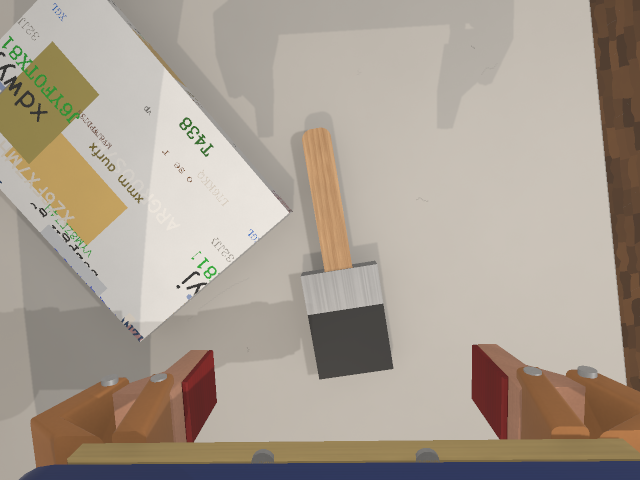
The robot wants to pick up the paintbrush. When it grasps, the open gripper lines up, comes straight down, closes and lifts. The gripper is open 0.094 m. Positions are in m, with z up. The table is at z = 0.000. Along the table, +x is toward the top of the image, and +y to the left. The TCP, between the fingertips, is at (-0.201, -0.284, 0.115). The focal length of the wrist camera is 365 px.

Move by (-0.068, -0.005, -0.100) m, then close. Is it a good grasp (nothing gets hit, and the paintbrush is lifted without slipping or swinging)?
No.
